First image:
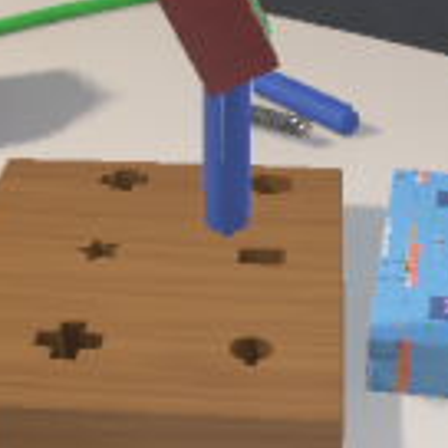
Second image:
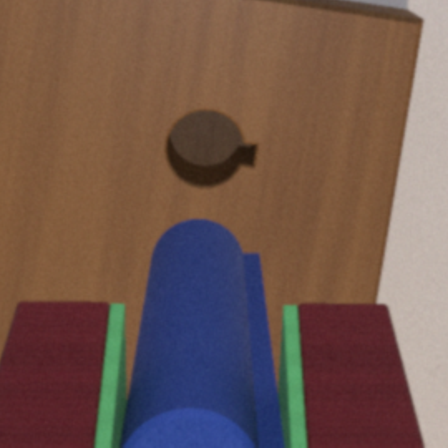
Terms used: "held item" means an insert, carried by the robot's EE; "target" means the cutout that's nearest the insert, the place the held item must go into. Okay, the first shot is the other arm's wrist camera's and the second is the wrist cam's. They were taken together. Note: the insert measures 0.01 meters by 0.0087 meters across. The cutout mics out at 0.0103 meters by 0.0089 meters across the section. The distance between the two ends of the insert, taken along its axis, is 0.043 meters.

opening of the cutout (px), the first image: (251, 347)
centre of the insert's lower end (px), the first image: (226, 223)
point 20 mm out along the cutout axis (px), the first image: (252, 261)
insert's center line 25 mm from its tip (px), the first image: (226, 100)
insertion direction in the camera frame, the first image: [-0.02, 0.87, 0.50]
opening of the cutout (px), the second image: (205, 148)
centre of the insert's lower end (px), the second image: (197, 263)
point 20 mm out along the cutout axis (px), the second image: (204, 189)
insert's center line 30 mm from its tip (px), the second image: (192, 392)
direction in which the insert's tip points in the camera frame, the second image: [-0.05, -0.08, 1.00]
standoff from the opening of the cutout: 28 mm
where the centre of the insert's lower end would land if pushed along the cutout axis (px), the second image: (200, 190)
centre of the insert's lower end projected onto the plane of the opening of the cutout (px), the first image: (227, 347)
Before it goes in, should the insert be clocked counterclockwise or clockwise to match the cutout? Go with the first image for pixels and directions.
clockwise
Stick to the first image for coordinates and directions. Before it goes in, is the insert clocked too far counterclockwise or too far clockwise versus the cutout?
counterclockwise
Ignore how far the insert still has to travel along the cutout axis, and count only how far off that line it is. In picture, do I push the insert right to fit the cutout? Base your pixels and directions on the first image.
Yes
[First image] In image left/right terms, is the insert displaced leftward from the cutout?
Yes
